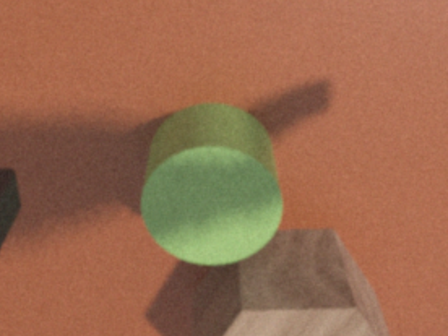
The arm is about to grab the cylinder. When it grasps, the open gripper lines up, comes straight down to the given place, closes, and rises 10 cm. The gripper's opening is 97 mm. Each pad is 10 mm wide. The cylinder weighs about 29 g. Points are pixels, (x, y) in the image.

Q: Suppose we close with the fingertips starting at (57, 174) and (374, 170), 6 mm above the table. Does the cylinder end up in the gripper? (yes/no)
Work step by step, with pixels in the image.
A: Way in: clear.
The fingers overlap it by 21 mm from their tips.
Width at the pads: 38 mm
Once gripped, the pads press on it head-on.
Weight: about 29 g
Center of mass: (211, 181), 1 mm horizontally from the middle of where it's gripped
The pads can hold that.
Answer: yes
